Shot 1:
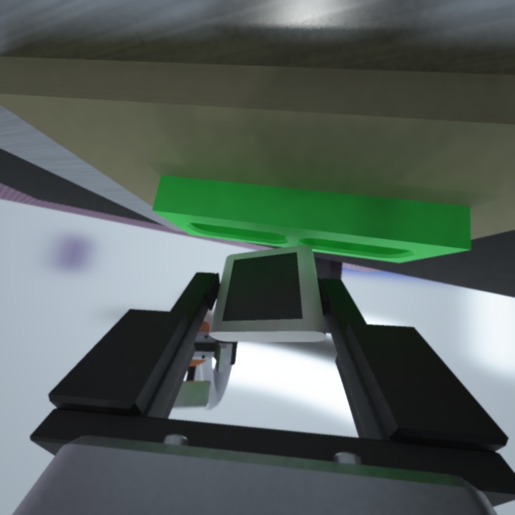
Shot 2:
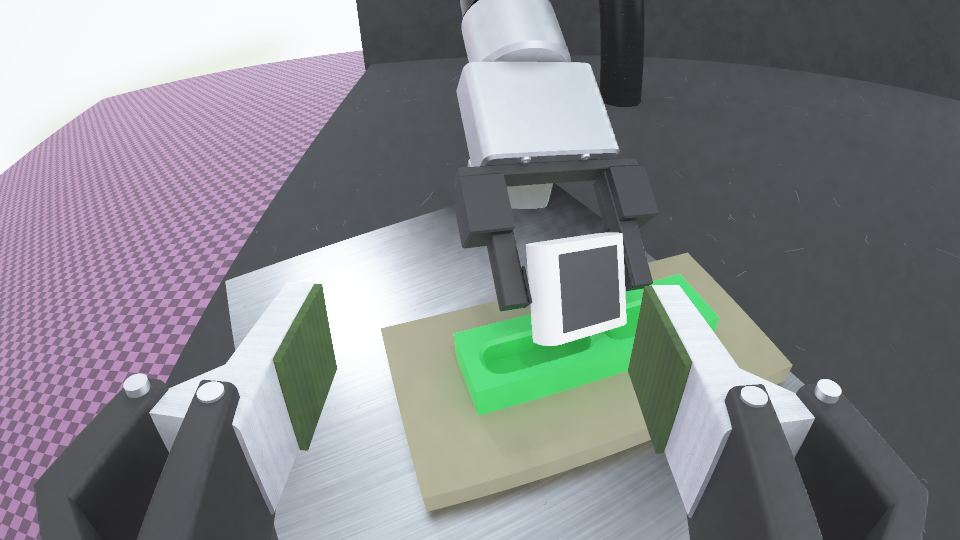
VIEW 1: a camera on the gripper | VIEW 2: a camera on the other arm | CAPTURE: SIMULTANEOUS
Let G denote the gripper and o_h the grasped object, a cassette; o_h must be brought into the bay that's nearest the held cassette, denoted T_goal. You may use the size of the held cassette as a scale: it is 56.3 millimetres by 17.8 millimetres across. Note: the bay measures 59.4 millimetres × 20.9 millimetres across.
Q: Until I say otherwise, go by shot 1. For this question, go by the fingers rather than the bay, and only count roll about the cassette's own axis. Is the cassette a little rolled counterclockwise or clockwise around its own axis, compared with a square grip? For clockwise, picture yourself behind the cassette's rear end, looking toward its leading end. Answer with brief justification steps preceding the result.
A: Across its leading end, its midline runs from (227, 263) to (312, 253)
Square in the fingers, that would run from (224, 256) to (311, 260)
So it's rolled about 15° counterclockwise
So: counterclockwise
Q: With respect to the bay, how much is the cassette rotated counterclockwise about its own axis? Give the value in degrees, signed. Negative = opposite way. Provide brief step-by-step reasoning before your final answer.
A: Across its leading end, its midline runs from (227, 263) to (312, 253)
Matched to the bay, that would run from (224, 256) to (311, 260)
So it's rolled about 15° counterclockwise
So: 15
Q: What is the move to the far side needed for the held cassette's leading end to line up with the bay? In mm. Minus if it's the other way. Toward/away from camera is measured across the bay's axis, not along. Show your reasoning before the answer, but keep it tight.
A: Shot 1: leading end at (267, 258), bay at (237, 234)
Shot 2: leading end at (581, 331), bay at (538, 345)
Let g be the gap along the axis, d the offset away from shot 1's camera, and s the offset to the right in shot 1
s ≈ 21.5 mm
In shot 1 it looks 11.7 mm out along the axis: 0.97 g + 0.25 d - 0.03 s = 11.7
In shot 2 it looks 7.9 mm out along the axis: 0.68 g - 0.7 d + 0.2 s = 7.9
Solving: g = 11.2 mm, d = 5.8 mm
So: -5.8
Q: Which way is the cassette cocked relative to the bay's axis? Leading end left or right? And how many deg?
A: left, 2°
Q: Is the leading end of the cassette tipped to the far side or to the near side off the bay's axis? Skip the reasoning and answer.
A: far side
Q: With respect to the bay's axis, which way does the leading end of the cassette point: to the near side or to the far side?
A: far side
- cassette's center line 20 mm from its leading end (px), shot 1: (266, 285)
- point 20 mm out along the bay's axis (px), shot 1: (231, 265)
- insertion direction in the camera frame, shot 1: [0.15, -0.98, 0.15]
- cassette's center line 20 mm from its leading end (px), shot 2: (579, 293)
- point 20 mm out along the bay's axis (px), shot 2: (539, 318)
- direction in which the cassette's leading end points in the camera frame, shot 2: [0.09, 0.99, 0.14]
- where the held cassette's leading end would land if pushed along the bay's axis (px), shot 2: (580, 346)
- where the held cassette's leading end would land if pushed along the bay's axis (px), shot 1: (270, 241)
